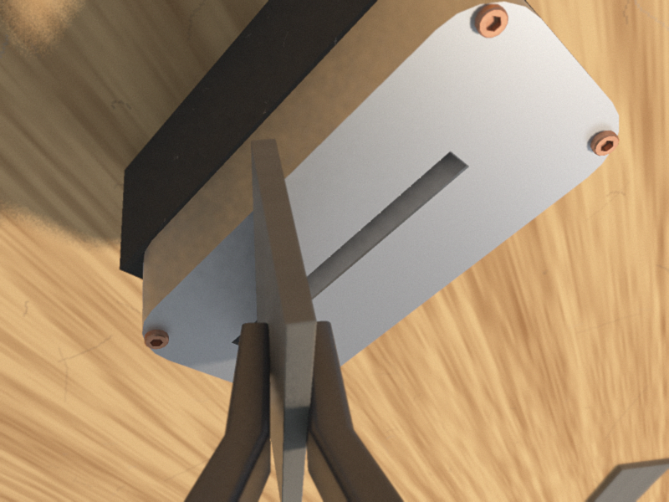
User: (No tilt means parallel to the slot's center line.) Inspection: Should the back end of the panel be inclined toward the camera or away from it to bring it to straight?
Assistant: The back end should be inclined 4° toward the camera.
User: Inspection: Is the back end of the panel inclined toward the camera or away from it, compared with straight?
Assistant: The back end is inclined 4° away from the camera.
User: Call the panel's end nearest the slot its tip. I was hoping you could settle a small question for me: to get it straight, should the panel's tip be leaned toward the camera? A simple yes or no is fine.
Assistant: No
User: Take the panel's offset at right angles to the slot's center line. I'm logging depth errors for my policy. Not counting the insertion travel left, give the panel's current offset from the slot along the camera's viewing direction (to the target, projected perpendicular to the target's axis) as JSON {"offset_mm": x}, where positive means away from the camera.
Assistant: {"offset_mm": -6}
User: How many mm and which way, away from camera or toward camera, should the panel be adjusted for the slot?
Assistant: 6 mm away from the camera.
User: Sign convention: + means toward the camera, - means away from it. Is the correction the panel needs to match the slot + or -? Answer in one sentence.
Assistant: The correction is -.
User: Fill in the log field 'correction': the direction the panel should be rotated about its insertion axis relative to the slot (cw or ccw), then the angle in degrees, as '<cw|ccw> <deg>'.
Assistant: cw 41
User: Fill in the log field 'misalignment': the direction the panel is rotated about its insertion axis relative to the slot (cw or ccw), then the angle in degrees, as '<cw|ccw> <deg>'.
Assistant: ccw 41
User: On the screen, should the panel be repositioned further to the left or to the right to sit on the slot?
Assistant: It should be repositioned further to the right.
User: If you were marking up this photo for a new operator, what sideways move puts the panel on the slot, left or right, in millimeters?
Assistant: Right, 15 mm
